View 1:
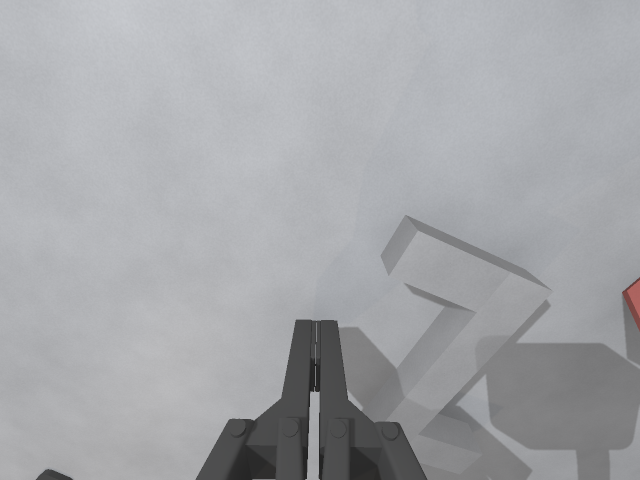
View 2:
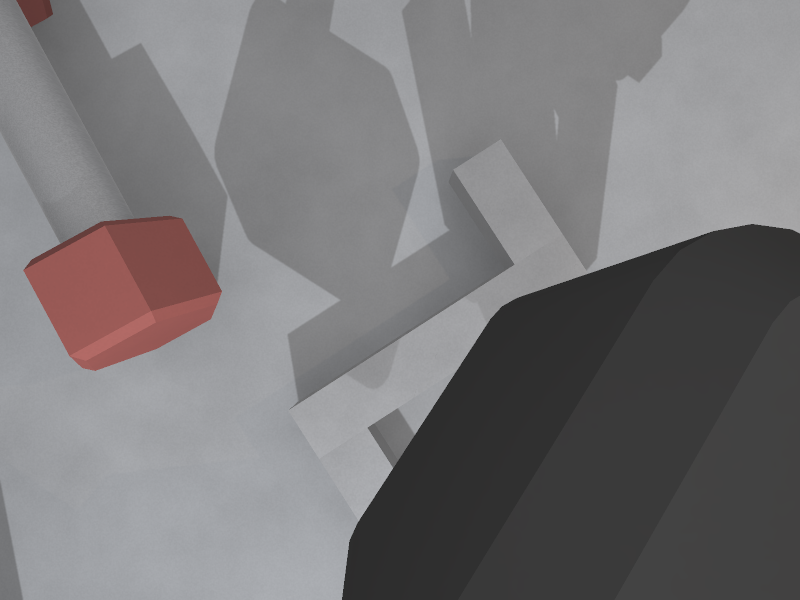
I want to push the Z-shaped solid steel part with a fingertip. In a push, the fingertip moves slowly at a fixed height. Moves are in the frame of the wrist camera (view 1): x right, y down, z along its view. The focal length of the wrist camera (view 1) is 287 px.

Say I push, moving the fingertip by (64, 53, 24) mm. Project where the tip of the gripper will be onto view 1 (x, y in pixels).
(436, 422)

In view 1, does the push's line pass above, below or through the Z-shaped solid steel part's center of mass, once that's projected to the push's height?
Below it

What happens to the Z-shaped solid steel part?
It slides, and turns counterclockwise by about 30° (seen from above).

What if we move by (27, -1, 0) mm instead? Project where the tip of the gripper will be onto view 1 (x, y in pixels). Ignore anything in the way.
(376, 335)

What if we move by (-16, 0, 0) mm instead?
(280, 337)
